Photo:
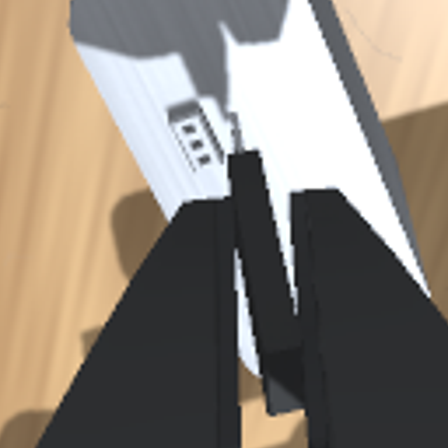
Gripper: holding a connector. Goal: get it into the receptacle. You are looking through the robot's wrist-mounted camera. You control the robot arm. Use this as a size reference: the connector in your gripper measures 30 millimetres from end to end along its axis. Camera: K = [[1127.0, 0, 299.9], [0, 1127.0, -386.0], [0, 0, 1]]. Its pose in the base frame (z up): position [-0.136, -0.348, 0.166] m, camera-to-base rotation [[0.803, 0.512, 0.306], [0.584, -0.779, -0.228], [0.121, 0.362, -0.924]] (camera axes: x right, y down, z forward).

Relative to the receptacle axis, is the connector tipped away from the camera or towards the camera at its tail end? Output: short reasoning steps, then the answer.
Leading end at (234, 131)
20 mm back along its center line: (266, 286)
If it were straight, that would be at (248, 293)
The difference has a component of 3.9 px towards the camera
At about 7.31 px/mm, that's 3.9 / 7.31 = 0.5 mm
Its tail end leans asin(0.5 / 20) = 1° that way, so its leading end points away from the camera
Answer: Towards
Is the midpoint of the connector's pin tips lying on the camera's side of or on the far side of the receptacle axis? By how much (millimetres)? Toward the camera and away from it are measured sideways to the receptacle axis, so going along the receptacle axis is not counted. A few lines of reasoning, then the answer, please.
Leading end at (234, 131), receptacle at (196, 144)
Gap along the axis ≈ 1.1 mm
Pushed straight in, it lands at (234, 124)
Its miss has a component of 16.4 px towards the camera
Scale that way ≈ 6.64 px/mm
Offset = 16.4 / 6.64 = 2.5 mm
Answer: 2.5 mm to the camera's side
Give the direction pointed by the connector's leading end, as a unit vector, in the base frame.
[-0.05, -0.07, -1.00]
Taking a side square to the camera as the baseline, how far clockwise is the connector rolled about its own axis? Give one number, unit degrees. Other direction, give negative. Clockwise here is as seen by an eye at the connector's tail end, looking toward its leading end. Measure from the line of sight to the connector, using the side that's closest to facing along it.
6
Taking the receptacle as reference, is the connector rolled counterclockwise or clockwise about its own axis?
Clockwise
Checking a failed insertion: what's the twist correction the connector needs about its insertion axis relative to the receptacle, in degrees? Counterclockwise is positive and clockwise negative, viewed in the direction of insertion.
17°
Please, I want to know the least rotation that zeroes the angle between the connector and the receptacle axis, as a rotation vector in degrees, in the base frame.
[4, -3, 0]
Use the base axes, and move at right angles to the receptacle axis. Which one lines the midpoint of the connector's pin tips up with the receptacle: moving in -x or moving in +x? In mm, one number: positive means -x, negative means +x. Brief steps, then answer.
Move right ≈ -4.4 mm, along [0.80, 0.61, 0.00]
Move away from the camera ≈ 2.5 mm, along [0.61, -0.80, 0.00]
x: -4.4 × 0.8 + 2.5 × 0.61 = -2.0 mm
Answer: 2.0
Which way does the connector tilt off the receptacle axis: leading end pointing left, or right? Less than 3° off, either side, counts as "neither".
Left
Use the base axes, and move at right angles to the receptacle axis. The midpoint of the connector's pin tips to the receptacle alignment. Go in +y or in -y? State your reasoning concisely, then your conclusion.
Move right ≈ -4.4 mm, along [0.80, 0.61, 0.00]
Move away from the camera ≈ 2.5 mm, along [0.61, -0.80, 0.00]
y: -4.4 × 0.61 + 2.5 × -0.8 = -4.7 mm
Answer: -y
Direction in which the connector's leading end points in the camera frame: [-0.21, -0.33, 0.92]
